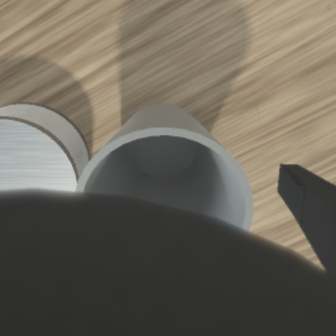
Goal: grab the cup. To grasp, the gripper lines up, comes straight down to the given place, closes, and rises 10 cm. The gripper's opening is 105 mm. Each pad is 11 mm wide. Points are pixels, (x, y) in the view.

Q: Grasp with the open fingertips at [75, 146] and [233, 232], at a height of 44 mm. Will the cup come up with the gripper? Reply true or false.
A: true
